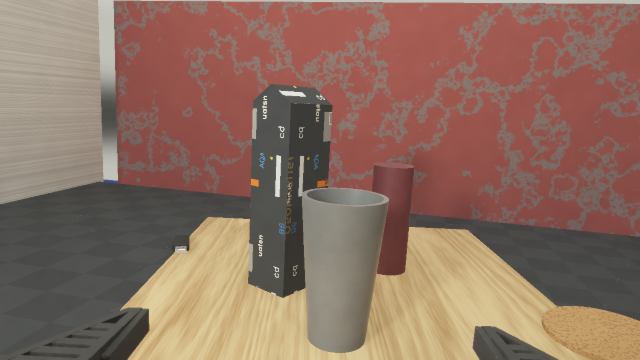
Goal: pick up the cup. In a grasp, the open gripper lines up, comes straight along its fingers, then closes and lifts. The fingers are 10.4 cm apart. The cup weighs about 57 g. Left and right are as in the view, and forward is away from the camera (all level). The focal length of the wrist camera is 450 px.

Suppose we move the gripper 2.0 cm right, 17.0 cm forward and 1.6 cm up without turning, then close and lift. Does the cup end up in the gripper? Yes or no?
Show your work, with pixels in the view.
Open fingertips: (271, 181) and (422, 189)
Their height above the table: 11.7 cm
Way in: clear.
Between the pads: nothing. They close 0.5 cm to the side of it.
Answer: No

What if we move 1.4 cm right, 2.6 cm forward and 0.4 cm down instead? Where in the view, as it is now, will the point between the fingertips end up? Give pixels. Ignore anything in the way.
(350, 306)

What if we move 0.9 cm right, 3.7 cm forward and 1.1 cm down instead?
(333, 308)
